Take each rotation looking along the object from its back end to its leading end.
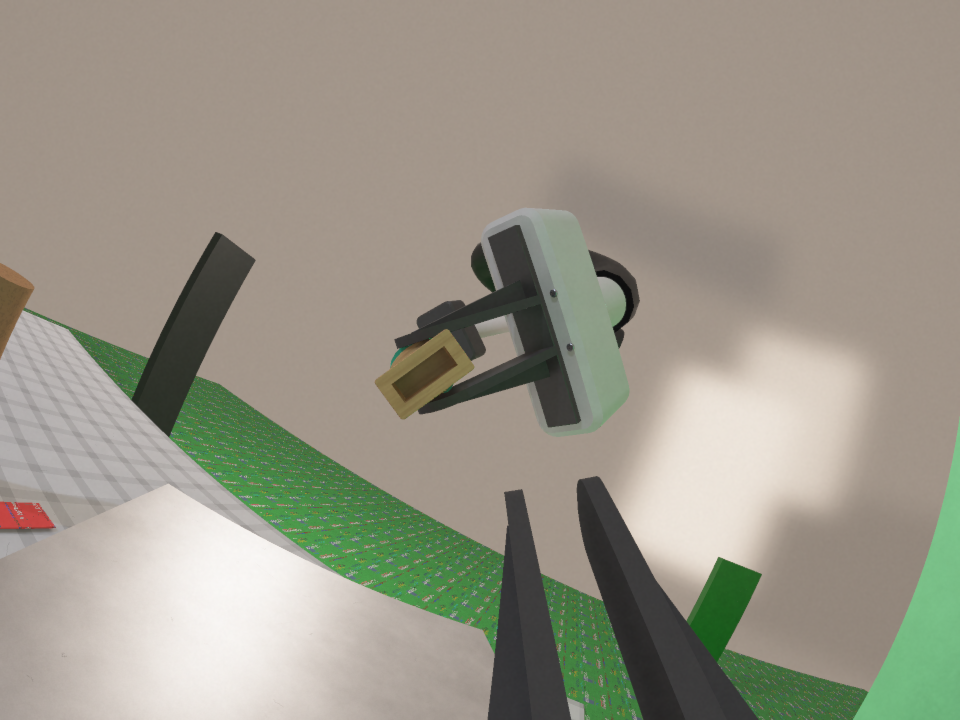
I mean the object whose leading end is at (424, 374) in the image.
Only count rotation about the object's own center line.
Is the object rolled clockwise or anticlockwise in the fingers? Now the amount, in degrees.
18° clockwise
